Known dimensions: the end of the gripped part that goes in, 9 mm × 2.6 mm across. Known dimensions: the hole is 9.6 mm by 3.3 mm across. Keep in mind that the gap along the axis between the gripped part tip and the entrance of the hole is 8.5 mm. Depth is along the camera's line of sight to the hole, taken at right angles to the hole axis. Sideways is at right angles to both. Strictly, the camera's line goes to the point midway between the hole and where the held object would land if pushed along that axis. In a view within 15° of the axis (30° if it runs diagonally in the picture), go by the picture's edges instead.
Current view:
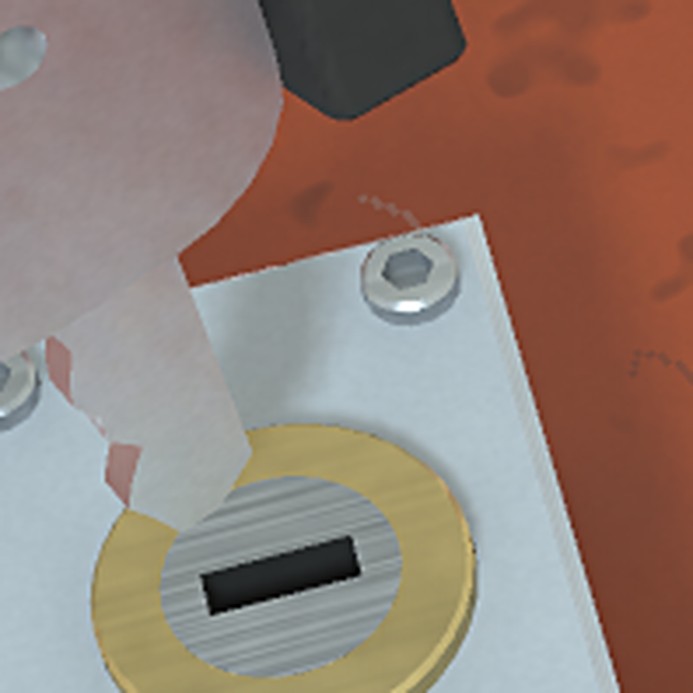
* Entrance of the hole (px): (281, 575)
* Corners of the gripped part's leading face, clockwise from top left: (158, 504), (195, 479), (219, 508), (182, 532)
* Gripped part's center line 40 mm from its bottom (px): (21, 103)
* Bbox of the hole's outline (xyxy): [199, 535, 362, 616]
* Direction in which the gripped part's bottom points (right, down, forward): [0.04, 0.49, 0.87]
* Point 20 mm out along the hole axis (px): (217, 384)
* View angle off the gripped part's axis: 34°
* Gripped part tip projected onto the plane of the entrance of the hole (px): (216, 584)
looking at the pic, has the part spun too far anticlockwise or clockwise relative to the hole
anticlockwise
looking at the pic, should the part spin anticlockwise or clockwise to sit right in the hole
clockwise
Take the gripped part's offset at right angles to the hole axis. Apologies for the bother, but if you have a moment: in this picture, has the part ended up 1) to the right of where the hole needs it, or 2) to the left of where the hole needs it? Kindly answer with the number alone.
2
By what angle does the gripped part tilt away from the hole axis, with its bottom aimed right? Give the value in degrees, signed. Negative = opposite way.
2
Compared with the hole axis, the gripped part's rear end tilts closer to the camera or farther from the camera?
Closer
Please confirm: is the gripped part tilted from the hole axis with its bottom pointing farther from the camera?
Yes
